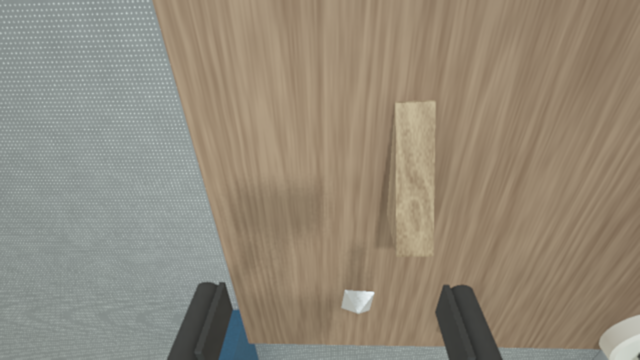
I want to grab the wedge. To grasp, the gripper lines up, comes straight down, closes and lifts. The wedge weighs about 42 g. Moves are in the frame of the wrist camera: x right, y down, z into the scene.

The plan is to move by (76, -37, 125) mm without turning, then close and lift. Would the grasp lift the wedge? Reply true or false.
true

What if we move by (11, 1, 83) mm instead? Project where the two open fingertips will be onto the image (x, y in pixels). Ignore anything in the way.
(281, 250) and (407, 251)

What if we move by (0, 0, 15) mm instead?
(239, 283) and (425, 285)
